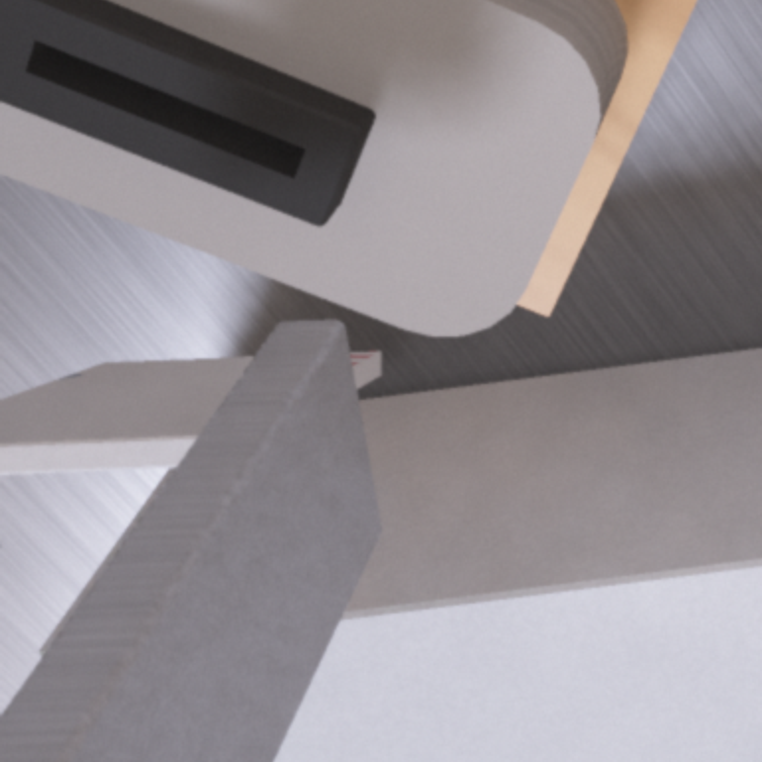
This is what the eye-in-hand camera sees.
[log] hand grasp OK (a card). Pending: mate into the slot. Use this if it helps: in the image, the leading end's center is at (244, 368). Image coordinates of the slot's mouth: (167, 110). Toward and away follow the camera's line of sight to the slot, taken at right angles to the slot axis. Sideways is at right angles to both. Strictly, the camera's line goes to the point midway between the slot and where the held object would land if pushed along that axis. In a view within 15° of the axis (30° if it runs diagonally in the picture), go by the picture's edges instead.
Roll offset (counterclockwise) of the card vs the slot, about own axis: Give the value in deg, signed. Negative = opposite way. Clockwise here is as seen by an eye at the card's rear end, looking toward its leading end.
28

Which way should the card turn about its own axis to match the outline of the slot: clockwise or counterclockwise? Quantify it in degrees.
28 deg clockwise

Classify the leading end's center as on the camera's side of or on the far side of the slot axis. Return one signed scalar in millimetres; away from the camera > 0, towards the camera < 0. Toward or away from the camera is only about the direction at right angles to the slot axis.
7

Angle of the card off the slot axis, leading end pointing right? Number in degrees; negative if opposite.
15

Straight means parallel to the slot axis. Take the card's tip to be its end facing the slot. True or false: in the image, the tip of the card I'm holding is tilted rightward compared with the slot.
True

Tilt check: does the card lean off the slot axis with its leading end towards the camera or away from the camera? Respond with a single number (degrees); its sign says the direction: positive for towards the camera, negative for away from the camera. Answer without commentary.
-17

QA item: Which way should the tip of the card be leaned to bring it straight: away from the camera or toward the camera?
The tip should be leaned 17° toward the camera.

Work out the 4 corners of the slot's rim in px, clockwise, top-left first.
(35, 39), (305, 149), (294, 179), (25, 71)

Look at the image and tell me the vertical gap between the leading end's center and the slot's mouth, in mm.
15

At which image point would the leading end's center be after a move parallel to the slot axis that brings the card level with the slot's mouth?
(304, 283)

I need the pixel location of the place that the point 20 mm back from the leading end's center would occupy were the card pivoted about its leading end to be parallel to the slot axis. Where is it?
(140, 514)

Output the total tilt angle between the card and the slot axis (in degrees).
22
